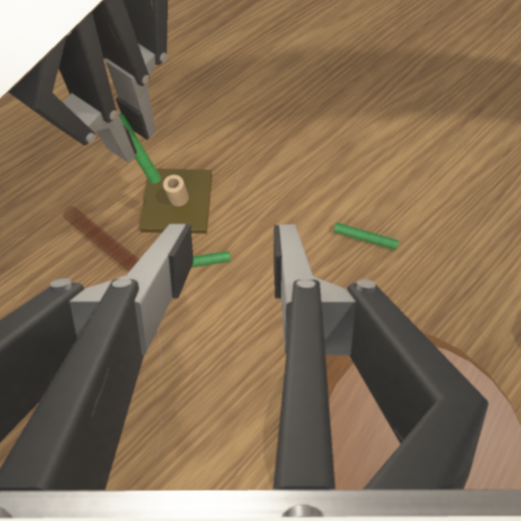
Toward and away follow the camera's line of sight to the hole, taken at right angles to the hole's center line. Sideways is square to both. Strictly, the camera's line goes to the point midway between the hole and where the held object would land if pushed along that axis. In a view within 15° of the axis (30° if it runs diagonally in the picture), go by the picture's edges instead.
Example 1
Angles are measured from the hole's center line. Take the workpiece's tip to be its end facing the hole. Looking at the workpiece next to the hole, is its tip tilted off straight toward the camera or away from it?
Its tip is tilted off toward the camera.
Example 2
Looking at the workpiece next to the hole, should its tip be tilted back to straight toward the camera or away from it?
Its tip should be tilted back away from the camera.
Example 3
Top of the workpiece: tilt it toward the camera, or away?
Toward
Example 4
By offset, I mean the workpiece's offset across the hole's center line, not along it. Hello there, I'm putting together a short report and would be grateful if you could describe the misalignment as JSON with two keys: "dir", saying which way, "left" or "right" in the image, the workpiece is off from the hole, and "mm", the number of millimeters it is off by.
{"dir": "left", "mm": 9.7}
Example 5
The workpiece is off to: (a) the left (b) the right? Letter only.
a
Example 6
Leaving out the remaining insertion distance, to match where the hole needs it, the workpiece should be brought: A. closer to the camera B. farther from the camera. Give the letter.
B
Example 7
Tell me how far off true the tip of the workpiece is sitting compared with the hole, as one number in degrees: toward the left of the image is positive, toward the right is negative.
-6°
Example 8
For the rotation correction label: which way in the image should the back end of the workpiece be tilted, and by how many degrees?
Right, 6°
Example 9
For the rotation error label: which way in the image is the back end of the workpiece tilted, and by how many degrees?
Left, 6°
